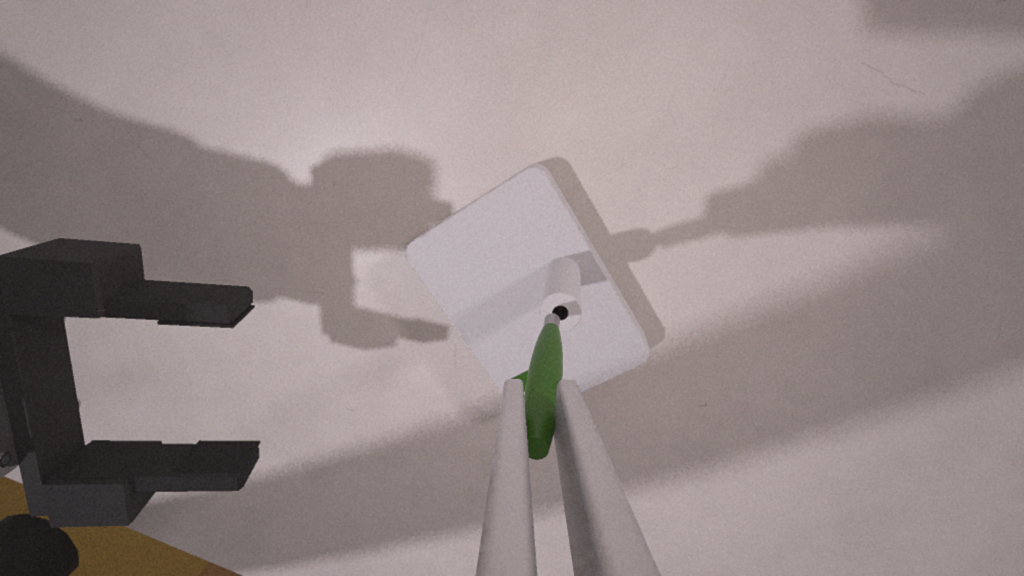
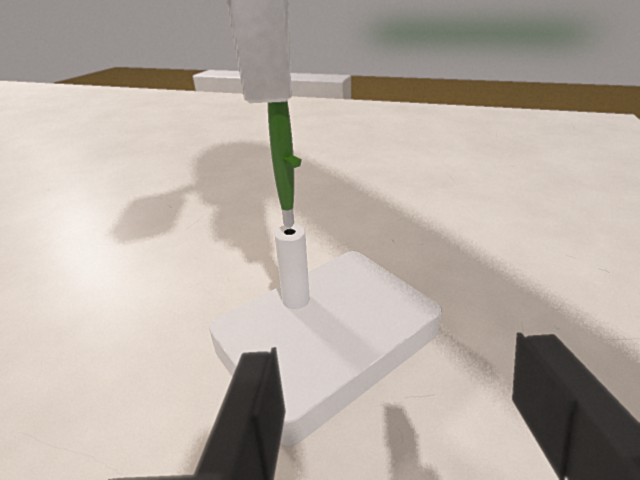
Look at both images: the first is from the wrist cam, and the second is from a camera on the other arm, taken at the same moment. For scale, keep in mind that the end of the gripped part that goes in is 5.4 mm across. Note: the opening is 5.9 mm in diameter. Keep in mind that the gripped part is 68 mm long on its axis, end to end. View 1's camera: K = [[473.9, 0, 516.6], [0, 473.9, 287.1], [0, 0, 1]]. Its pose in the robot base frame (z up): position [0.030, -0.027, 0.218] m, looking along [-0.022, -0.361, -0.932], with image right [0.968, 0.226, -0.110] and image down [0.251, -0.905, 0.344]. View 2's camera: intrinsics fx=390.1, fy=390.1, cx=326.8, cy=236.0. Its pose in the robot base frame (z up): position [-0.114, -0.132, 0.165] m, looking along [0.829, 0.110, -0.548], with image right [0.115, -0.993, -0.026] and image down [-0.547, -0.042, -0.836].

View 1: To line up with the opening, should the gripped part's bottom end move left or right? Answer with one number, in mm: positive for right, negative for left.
2.6
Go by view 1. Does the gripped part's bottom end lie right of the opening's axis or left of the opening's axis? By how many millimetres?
Left, 2.6 mm
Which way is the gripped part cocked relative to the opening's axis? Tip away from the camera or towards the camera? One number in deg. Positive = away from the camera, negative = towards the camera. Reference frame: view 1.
0
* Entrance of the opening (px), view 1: (560,313)
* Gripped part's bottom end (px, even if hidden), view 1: (552,318)
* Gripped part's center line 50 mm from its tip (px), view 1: (541,400)
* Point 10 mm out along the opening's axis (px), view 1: (559,324)
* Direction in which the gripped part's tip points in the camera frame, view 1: [0.12, -0.34, 0.93]
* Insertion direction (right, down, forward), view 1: [0.11, -0.34, 0.93]
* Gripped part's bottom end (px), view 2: (289,225)
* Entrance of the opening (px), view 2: (289,231)
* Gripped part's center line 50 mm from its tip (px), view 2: (279,121)
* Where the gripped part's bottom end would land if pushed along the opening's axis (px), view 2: (289,234)
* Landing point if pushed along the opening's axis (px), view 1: (553,312)
